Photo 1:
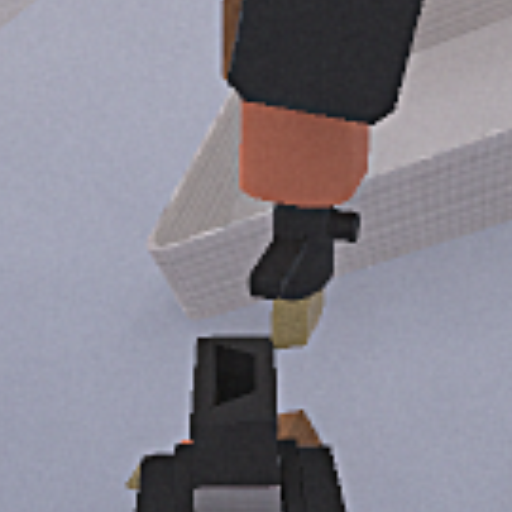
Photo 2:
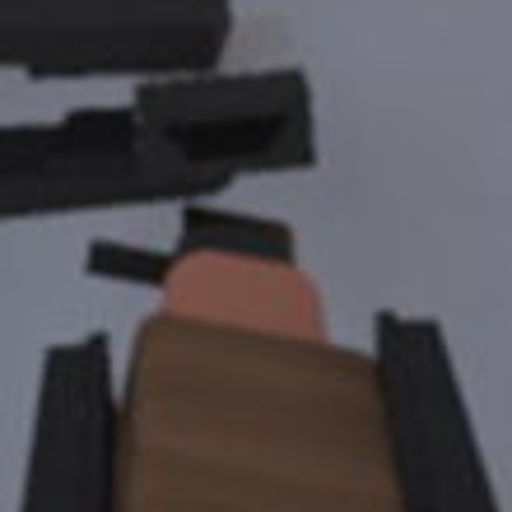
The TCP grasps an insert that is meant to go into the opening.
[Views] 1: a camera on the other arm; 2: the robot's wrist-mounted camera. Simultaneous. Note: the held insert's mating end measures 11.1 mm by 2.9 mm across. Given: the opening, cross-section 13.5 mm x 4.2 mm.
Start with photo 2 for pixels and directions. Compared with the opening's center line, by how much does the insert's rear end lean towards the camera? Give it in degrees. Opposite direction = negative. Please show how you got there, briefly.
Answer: If it were straight, the insert would be seen about 25° from end-on
It's seen about 29° from end-on
Its rear end leans 29 - 25 = 4° farther from the camera, so its tip points closer to the camera
Answer: -4
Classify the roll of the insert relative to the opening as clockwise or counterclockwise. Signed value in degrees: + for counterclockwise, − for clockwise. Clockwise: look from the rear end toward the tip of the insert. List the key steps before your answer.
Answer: Across its tip, its midline runs from (187, 214) to (278, 232)
Matched to the opening, that would run from (186, 227) to (279, 220)
So it's rolled about 16° clockwise
Answer: -16
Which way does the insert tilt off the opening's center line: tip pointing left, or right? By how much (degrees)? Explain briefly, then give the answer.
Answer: Tip at (232, 223)
30 mm back along its center line: (247, 411)
If it were straight, that would be at (267, 389)
The difference has a component of 23.8 px left
At about 12.5 px/mm, that's 23.8 / 12.5 = 1.9 mm
Its rear end leans asin(1.9 / 30) = 4° that way, so its tip points right
Answer: 4° right
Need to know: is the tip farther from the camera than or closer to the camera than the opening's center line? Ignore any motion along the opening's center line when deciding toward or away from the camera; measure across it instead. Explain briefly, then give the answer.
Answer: Photo 2: tip at (232, 223), opening at (226, 139)
Photo 1: tip at (301, 329), opening at (234, 373)
Let g be the gap along the axis, d the offset away from photo 2's camera, and s the offset to the right in photo 2
s ≈ -1.1 mm
In photo 2 it looks 7.8 mm out along the axis: 0.39 g + 0.92 d + 0.01 s = 7.8
In photo 1 it looks 3.8 mm out along the axis: 0.9 g + 0.04 d + 0.44 s = 3.8
Solving: g = 4.5 mm, d = 6.6 mm
Answer: Farther
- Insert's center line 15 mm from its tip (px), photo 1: (304, 183)
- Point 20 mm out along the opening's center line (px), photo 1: (224, 176)
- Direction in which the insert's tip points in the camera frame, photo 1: [-0.01, 0.98, 0.20]
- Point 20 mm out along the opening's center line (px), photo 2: (246, 229)
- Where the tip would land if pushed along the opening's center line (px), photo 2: (228, 203)
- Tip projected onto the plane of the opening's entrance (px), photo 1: (302, 372)
